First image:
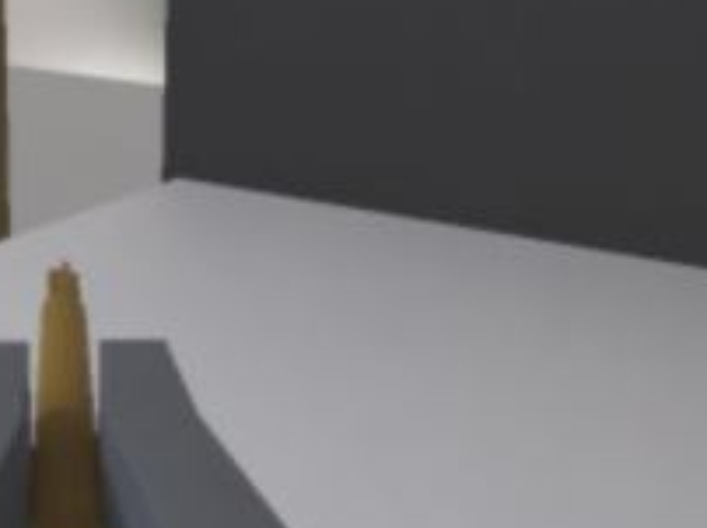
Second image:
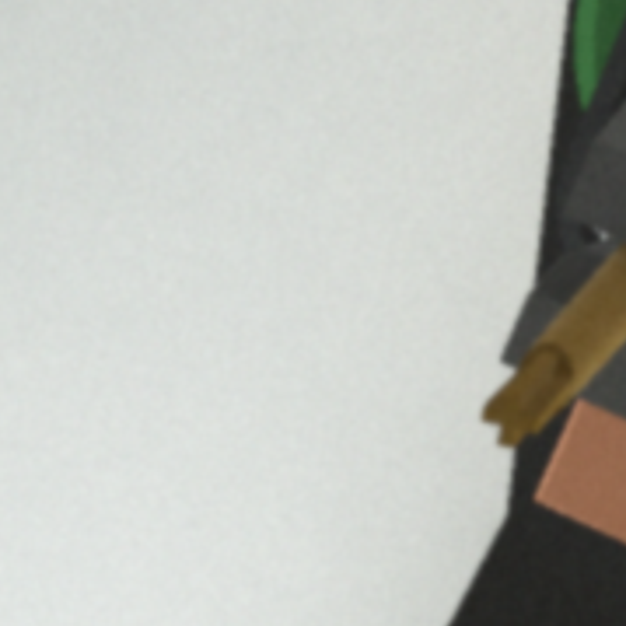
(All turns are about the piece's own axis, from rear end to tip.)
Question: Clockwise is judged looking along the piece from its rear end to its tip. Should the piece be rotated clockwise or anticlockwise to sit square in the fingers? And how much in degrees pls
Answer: 13 deg anticlockwise
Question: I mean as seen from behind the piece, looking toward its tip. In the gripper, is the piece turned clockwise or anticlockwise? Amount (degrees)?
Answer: 13 deg clockwise
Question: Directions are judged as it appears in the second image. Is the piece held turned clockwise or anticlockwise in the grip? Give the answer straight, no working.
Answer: Anticlockwise
